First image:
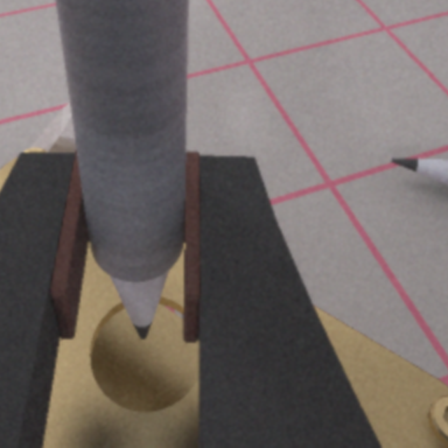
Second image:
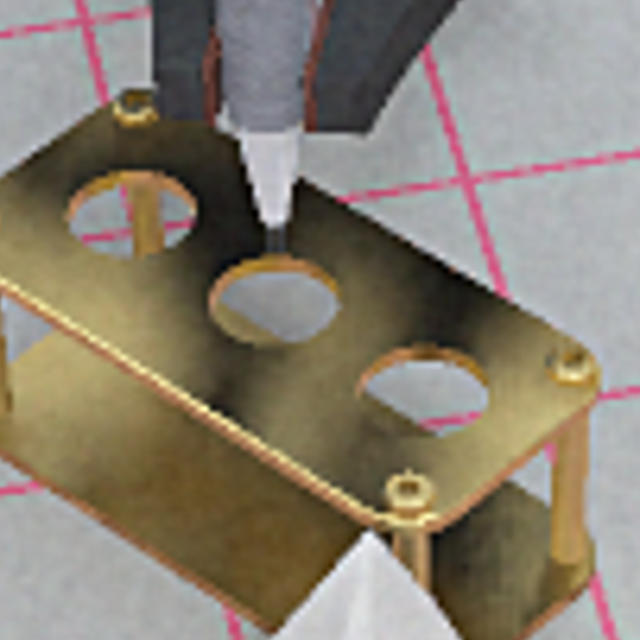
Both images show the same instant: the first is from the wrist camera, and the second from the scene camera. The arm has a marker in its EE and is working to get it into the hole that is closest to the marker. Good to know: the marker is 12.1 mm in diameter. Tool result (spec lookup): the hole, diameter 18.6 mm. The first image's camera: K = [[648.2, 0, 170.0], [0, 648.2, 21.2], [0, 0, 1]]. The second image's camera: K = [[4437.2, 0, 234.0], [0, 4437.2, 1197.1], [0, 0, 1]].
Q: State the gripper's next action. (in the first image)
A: It's lined up and straight, so slide it straight in.
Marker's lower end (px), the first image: (143, 335)
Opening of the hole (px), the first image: (147, 349)
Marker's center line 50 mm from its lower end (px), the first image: (129, 106)
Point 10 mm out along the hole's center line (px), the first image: (145, 318)
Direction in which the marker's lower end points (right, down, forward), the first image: [0.00, 0.78, 0.62]
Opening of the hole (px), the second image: (274, 300)
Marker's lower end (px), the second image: (276, 252)
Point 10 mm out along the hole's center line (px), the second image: (271, 246)
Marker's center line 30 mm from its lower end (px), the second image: (267, 81)
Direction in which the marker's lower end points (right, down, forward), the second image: [0.05, 0.60, 0.80]
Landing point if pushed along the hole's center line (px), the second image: (278, 294)
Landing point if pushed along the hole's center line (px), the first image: (144, 359)
